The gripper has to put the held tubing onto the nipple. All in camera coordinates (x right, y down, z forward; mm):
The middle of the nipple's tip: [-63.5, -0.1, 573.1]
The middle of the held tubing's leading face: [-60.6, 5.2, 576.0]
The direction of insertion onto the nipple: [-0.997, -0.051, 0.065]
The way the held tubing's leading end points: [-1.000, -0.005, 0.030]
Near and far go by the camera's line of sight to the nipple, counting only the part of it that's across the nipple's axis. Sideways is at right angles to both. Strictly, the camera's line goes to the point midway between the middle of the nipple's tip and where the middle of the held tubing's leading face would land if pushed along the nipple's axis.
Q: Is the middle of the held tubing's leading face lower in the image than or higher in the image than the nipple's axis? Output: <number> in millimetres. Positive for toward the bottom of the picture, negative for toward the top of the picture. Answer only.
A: +5.1
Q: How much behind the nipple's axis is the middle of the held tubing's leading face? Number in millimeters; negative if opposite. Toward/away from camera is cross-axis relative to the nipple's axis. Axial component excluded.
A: +3.1
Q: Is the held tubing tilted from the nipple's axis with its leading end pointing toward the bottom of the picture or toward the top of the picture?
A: Down
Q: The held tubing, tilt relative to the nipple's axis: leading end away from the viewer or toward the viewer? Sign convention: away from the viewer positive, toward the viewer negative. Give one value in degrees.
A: -2
